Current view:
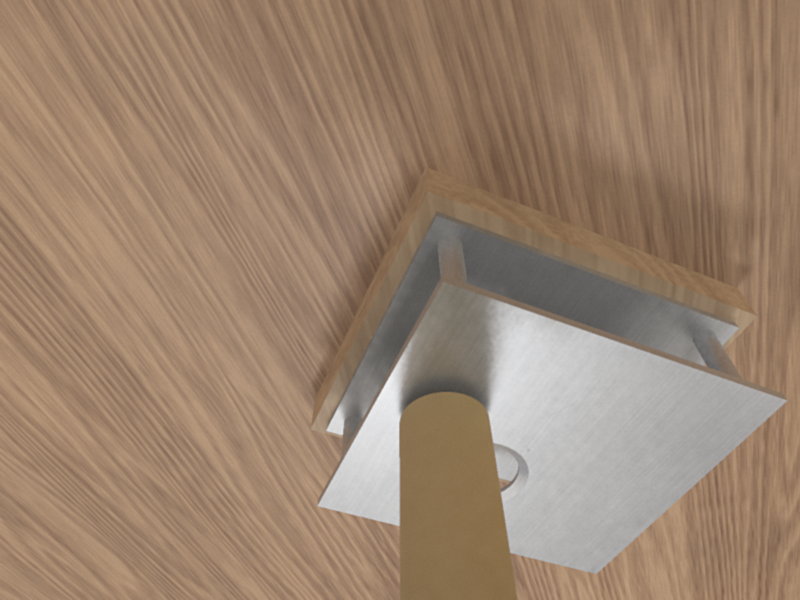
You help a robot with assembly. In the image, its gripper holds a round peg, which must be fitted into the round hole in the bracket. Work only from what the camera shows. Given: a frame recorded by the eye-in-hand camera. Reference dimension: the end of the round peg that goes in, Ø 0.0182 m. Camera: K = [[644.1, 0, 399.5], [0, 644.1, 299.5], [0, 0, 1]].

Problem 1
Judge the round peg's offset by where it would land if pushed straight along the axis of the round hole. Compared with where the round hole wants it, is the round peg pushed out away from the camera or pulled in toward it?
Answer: Pulled in
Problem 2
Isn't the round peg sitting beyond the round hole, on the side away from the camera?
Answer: No
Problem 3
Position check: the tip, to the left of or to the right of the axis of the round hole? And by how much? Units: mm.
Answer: 5.6 mm left
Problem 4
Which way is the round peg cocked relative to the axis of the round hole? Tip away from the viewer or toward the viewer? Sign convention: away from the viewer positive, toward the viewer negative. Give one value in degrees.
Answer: 0
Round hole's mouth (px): (476, 476)
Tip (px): (444, 424)
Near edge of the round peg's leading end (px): (440, 392)
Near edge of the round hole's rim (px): (474, 448)
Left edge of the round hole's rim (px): (433, 479)
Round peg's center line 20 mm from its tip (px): (451, 510)
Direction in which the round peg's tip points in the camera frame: [0.00, -0.60, 0.80]
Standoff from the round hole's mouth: 2.3 mm
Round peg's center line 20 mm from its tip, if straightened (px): (450, 510)
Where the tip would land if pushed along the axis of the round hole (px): (443, 415)
